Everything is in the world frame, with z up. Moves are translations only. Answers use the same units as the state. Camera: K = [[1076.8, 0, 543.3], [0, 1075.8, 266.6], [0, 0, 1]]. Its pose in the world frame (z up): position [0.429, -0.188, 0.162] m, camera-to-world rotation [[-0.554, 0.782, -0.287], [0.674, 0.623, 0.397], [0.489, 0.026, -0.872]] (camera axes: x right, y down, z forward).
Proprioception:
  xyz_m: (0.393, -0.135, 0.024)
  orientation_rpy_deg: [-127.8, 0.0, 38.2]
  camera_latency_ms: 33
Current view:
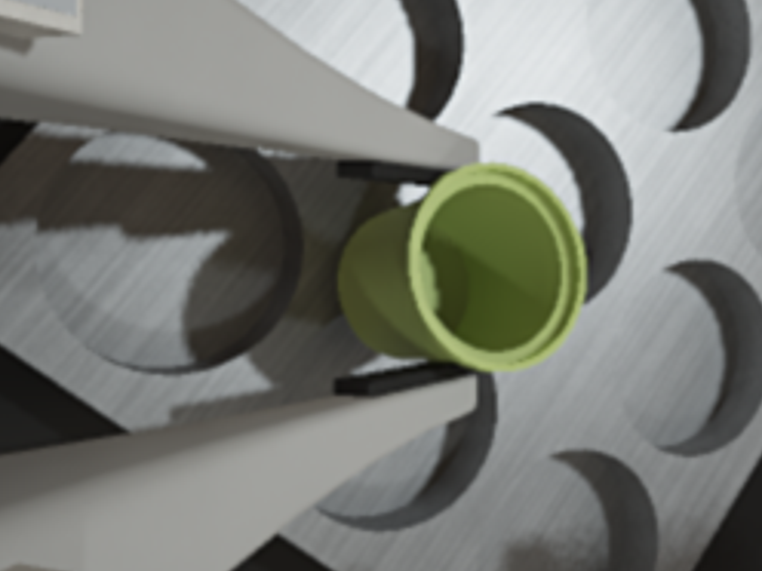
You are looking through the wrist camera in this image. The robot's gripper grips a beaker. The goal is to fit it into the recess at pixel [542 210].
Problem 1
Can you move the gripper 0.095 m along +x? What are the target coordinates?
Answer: (0.488, -0.135, 0.024)
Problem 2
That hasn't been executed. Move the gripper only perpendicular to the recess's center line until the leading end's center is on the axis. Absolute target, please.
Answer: (0.369, -0.124, 0.024)
